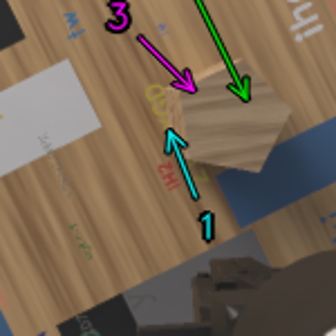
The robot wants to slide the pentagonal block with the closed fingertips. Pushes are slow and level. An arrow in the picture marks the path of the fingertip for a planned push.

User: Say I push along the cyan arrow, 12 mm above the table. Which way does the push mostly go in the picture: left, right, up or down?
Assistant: up

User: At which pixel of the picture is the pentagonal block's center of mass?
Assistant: (222, 116)

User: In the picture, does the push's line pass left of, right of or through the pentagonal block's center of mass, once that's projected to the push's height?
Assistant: Left of it

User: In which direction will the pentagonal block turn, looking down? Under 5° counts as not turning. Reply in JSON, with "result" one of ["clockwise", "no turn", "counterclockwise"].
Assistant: {"result": "clockwise"}
